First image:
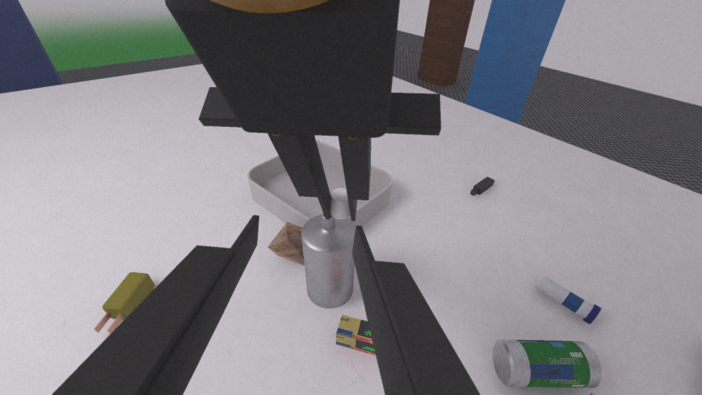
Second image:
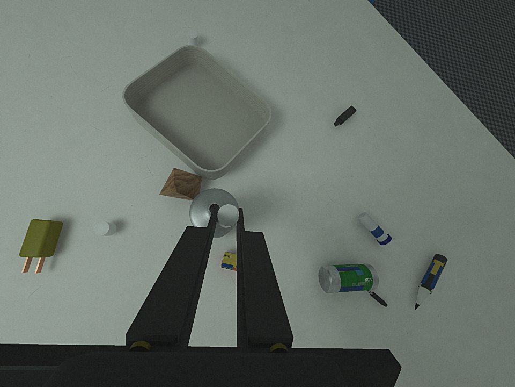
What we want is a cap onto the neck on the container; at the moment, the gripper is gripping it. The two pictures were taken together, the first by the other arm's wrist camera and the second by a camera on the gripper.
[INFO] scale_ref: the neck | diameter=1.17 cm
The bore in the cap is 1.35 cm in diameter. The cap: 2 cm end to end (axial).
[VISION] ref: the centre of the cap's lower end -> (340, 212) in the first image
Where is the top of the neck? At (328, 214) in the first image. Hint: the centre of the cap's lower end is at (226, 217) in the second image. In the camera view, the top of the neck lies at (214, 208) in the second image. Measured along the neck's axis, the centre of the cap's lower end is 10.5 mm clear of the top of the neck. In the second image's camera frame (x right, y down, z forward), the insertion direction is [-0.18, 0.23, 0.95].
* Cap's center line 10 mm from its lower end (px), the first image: (341, 203)
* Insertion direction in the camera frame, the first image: [-0.03, 0.78, 0.62]
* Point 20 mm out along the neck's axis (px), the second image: (214, 205)
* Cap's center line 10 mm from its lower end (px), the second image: (227, 216)
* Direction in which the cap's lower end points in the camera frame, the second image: [-0.22, 0.23, 0.95]
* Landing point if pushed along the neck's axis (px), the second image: (225, 218)
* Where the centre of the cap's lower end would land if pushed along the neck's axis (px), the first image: (340, 221)
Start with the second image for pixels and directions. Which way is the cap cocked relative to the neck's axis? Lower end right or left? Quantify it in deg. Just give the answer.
2° left
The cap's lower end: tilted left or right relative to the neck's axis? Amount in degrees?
2° left
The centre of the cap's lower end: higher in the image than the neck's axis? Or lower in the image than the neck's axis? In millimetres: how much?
9.3 mm lower
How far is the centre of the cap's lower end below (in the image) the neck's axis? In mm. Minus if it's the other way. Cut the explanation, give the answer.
9.3
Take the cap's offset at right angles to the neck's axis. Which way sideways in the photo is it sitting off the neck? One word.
right
